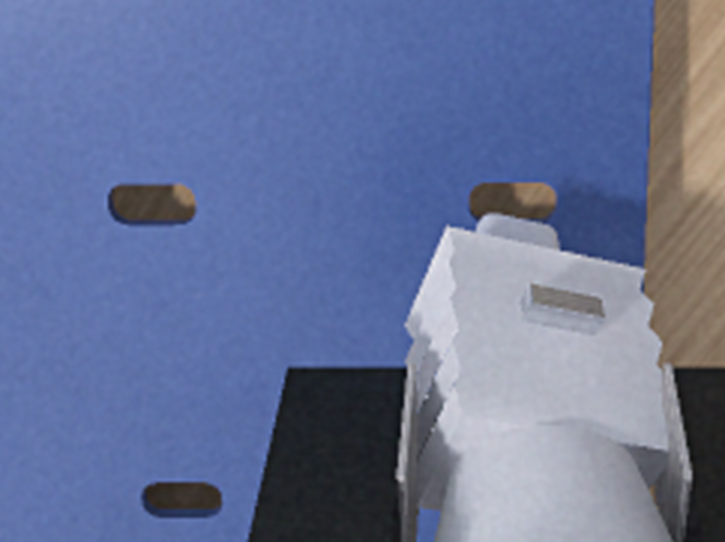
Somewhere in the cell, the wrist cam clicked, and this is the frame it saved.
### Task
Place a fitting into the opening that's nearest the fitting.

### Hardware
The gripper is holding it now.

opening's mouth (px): [512, 203]
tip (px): [516, 231]
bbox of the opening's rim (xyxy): [468, 182, 556, 224]
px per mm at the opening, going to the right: 7.1
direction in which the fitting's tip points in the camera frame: [-0.07, -0.64, 0.76]
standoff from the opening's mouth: 11.1 mm
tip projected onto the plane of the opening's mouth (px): [515, 204]
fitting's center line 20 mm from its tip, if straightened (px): [519, 290]
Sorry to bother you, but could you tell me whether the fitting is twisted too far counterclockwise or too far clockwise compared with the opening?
Clockwise
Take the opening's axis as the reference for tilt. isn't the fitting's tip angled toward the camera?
yes
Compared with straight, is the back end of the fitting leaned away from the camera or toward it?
Away from the camera
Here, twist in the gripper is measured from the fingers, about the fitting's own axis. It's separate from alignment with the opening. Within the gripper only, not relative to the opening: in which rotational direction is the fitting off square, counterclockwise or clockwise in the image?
Clockwise
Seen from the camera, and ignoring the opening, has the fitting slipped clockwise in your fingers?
Yes
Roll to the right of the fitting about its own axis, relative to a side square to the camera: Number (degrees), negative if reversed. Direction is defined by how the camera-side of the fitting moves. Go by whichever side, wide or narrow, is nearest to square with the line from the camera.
25
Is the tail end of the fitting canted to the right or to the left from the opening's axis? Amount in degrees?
3° right
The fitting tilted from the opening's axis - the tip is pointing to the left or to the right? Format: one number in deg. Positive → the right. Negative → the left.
-3
